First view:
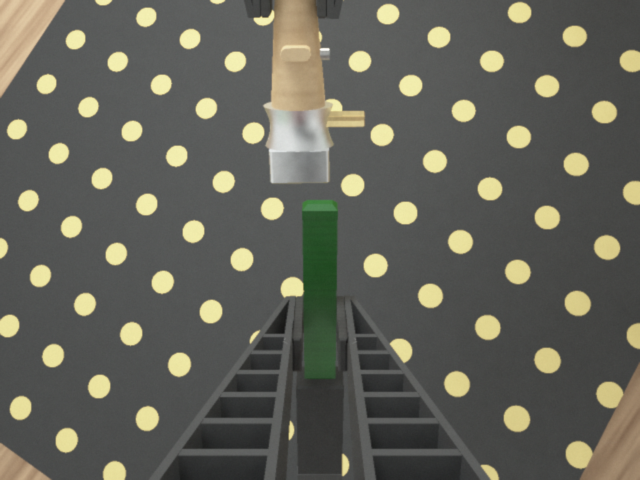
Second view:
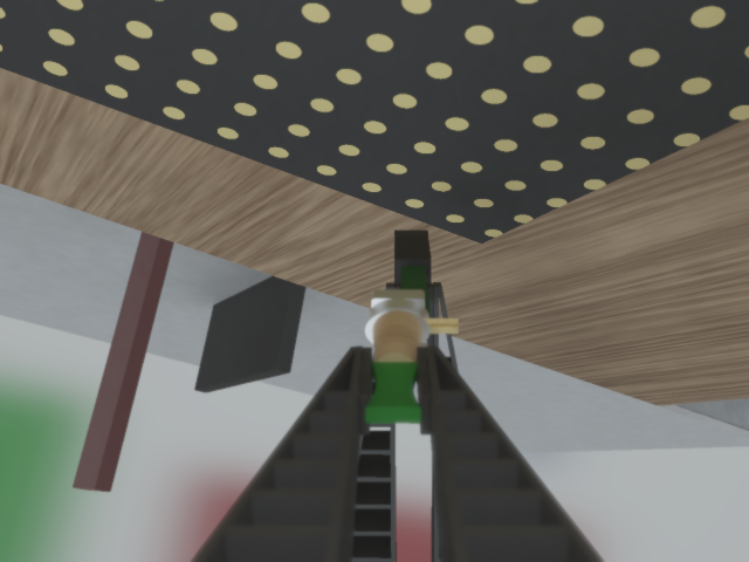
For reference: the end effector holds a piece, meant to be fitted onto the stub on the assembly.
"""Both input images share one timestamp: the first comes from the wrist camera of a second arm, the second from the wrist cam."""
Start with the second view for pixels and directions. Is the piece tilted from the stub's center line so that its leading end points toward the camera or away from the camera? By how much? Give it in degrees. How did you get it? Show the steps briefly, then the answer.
If it were straight, the piece would be seen about 20° from end-on
It's seen about 19° from end-on
Its rear end leans 20 - 19 = 1° toward the camera, so its leading end points away from the camera
Answer: away, 1°

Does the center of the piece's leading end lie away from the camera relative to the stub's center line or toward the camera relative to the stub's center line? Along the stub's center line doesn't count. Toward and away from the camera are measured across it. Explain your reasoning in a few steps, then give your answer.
The second view: leading end at (398, 308), stub at (415, 327)
The first view: leading end at (300, 175), stub at (319, 201)
Let g be the gap along the axis, d the offset away from the second view's camera, and s the offset to the right in the second view
s ≈ -4.9 mm
In the second view it looks -5.7 mm out along the axis: 0.37 g + 0.93 d + 0.03 s = -5.7
In the first view it looks 6.8 mm out along the axis: 0.92 g - 0.4 d + 0.01 s = 6.8
Solving: g = 4.1 mm, d = -7.6 mm
Answer: toward

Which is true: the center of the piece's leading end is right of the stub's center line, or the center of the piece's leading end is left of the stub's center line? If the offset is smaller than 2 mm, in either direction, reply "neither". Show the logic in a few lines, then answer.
Leading end at (398, 308), stub at (415, 327)
Gap along the axis ≈ 4.1 mm
Pushed straight on, it lands at (398, 303)
Its miss has a component of 16.5 px left
Scale that way ≈ 3.36 px/mm
Offset = 16.5 / 3.36 = 4.9 mm
Answer: left
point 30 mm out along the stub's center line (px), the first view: (319, 82)
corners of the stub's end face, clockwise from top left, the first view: (307, 199), (332, 199), (332, 204), (307, 204)
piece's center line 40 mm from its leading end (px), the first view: (295, 13)
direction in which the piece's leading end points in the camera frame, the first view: [0.01, 0.90, 0.44]
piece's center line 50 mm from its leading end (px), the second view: (394, 380)
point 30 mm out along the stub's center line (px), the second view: (418, 369)
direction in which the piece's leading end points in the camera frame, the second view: [0.05, -0.29, 0.95]
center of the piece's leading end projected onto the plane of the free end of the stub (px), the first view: (300, 190)
